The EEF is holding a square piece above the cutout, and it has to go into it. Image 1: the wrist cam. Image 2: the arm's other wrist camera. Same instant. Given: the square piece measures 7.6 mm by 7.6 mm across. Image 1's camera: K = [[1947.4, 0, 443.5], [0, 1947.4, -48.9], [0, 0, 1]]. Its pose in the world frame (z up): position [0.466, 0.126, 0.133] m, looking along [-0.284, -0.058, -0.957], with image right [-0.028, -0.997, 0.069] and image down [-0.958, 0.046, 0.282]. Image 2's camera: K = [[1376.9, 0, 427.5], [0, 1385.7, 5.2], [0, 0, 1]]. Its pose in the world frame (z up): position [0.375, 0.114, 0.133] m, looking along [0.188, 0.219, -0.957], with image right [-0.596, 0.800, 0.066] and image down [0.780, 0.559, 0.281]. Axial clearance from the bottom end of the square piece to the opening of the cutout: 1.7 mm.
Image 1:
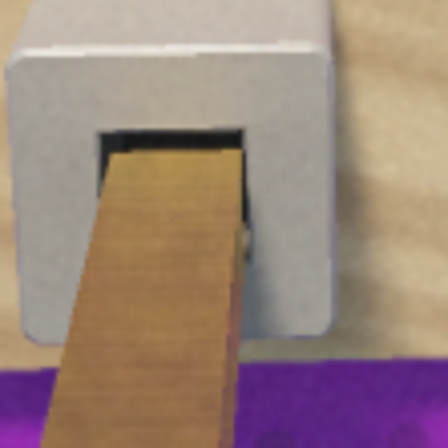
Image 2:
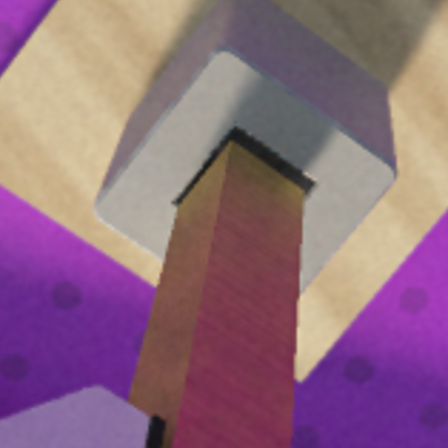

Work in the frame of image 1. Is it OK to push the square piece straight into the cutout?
Yes. It's lined up and straight, so guide it straight in.
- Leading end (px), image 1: (178, 210)
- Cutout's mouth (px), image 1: (174, 199)
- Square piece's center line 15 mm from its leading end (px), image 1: (161, 328)
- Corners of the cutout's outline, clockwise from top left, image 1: (99, 134), (244, 131), (247, 263), (105, 266)
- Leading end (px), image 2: (241, 199)
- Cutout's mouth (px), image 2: (245, 193)
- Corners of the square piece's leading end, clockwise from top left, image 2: (231, 139), (304, 190), (250, 256), (177, 207)
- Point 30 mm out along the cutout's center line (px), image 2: (217, 385)
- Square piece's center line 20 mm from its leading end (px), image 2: (222, 317)
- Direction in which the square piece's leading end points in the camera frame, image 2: [-0.06, -0.28, 0.96]
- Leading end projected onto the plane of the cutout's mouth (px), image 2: (242, 190)
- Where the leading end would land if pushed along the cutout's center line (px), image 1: (180, 199)
